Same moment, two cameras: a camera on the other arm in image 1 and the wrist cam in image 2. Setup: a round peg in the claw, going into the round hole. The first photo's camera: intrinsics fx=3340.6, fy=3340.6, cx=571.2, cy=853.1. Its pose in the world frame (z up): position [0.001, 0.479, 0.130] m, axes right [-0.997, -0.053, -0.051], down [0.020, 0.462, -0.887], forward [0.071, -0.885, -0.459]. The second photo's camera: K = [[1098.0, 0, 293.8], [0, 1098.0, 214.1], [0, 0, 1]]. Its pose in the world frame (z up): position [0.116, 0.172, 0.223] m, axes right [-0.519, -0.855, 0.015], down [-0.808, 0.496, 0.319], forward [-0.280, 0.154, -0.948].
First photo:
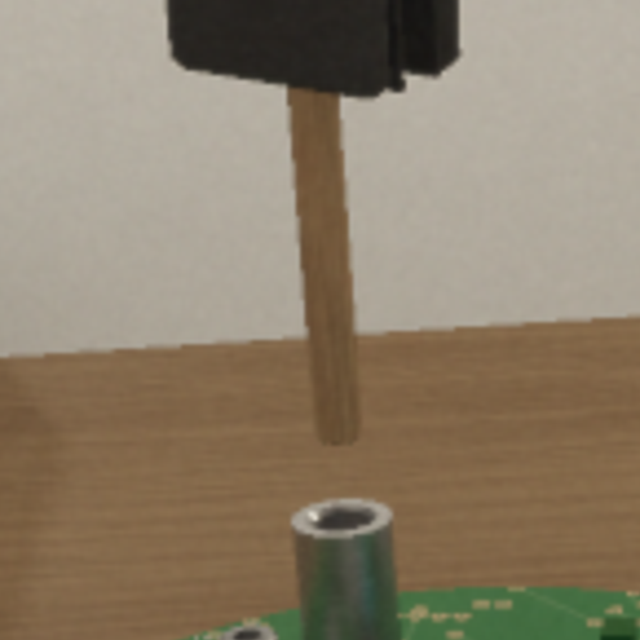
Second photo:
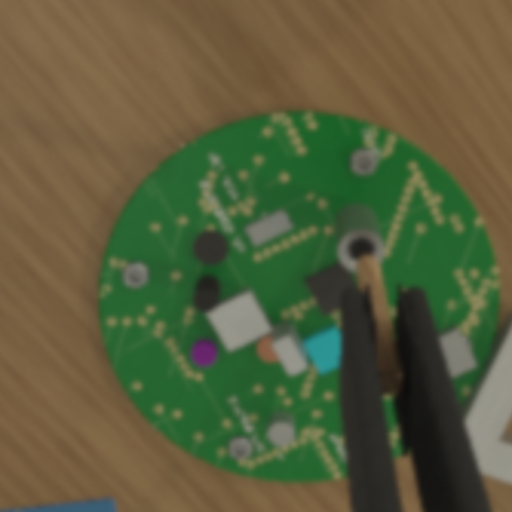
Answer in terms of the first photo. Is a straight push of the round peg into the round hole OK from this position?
Yes. It's lined up and straight, so push it straight in.
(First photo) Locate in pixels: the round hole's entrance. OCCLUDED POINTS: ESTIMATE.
[341, 517]
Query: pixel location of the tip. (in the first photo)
[339, 436]
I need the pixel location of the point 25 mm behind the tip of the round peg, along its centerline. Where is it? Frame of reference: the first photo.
[318, 164]
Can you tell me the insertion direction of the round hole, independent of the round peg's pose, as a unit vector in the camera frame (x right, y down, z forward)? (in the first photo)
[0.05, 0.89, 0.46]
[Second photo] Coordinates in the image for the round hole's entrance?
[361, 251]
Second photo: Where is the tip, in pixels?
[367, 265]
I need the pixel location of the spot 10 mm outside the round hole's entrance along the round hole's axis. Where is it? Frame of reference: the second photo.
[365, 269]
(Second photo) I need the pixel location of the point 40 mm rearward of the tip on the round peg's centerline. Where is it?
[385, 362]
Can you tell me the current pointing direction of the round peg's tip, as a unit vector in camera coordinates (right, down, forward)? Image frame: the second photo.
[-0.01, -0.34, 0.94]
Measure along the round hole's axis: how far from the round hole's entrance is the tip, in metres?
0.0076 m
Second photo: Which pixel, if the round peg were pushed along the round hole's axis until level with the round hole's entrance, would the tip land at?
[364, 251]
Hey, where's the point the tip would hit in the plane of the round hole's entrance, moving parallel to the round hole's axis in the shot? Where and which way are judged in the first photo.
[346, 515]
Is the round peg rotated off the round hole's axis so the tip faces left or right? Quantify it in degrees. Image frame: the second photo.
Right, 1°
